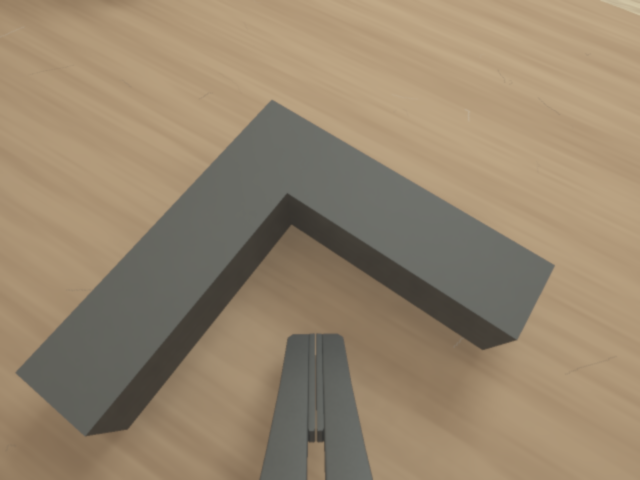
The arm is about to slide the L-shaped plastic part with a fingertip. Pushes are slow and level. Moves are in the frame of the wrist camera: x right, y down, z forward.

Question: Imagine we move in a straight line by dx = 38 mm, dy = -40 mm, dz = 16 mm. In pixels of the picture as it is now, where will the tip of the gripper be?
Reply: (427, 210)

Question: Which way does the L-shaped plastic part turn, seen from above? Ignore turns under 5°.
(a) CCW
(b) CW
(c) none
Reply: a
